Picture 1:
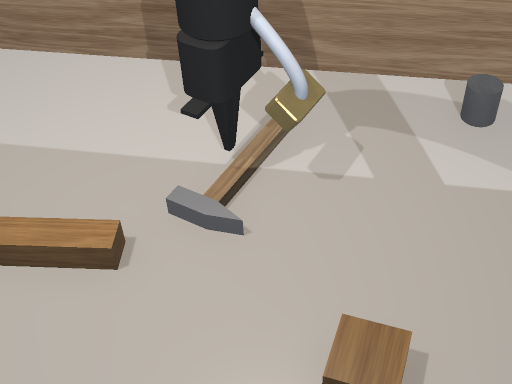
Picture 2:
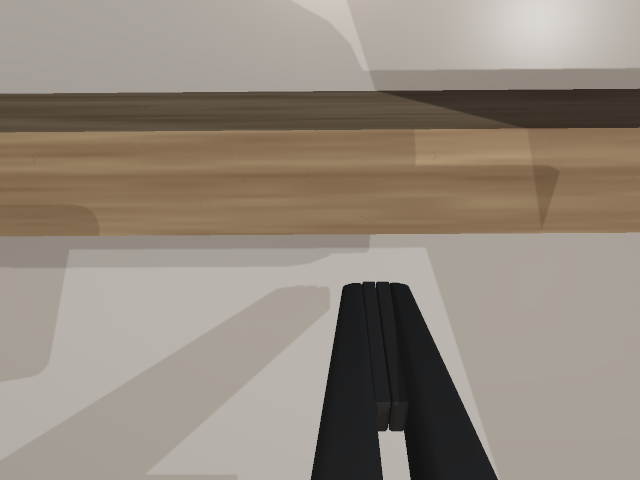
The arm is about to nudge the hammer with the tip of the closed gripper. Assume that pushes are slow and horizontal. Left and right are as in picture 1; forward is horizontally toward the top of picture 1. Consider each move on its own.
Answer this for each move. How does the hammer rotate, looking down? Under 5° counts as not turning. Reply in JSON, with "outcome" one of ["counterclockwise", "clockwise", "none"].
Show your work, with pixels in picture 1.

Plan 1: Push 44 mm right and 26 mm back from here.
Center of mass: (207, 203)
Path: (230, 148) to (270, 162)
Looking along the push, its line passes 81 mm left of the center of mass.
Pushing on the left turns it clockwise.
Answer: {"outcome": "clockwise"}

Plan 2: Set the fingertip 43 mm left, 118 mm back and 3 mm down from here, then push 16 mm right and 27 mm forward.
Center of mass: (207, 203)
Path: (182, 230) to (200, 210)
The line of the push goes through the center of mass.
That leaves almost no lever to turn it.
Answer: {"outcome": "none"}

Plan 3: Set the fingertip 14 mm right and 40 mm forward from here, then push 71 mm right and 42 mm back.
Center of mass: (207, 203)
Path: (243, 125) to (308, 147)
Looking along the push, its line passes 122 mm left of the center of mass.
Pushing on the left turns it clockwise.
Answer: {"outcome": "clockwise"}
